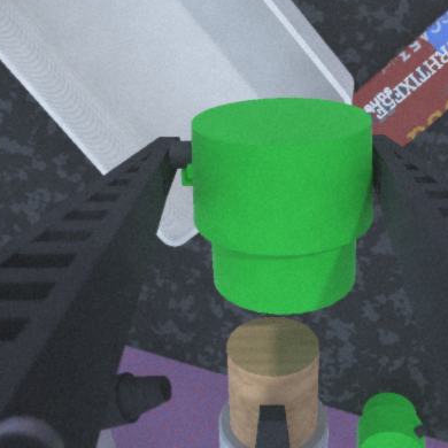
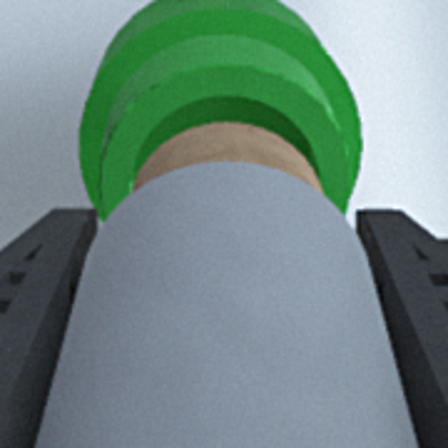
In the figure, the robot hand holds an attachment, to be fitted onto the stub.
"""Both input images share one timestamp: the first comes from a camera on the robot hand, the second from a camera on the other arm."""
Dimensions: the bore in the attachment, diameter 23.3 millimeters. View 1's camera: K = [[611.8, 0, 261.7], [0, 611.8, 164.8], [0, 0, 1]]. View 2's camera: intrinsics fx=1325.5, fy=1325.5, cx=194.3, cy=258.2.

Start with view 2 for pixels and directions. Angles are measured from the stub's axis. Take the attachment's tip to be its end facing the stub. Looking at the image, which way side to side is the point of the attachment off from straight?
Right

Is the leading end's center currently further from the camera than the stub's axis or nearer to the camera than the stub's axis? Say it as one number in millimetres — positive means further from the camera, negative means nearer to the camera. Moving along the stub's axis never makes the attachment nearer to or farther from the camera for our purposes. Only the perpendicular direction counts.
+3
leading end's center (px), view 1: x=284, y=275
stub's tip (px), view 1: x=272, y=344
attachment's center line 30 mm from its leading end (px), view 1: x=281, y=147
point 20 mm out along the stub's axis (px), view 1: x=272, y=270
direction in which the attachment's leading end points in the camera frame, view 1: [0.03, 0.94, 0.33]
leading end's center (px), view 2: x=225, y=187
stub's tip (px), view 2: x=226, y=218
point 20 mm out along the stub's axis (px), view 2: x=226, y=163
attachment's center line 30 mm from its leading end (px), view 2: x=216, y=118
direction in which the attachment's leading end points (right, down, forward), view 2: [0.02, 0.38, -0.92]
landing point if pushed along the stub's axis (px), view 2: x=225, y=241
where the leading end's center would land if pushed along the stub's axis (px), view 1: x=284, y=344

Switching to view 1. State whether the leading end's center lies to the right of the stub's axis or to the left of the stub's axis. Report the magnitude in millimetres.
right, 3 mm

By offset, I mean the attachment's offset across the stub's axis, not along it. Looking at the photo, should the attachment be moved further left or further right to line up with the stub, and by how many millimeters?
Further left, 3 mm
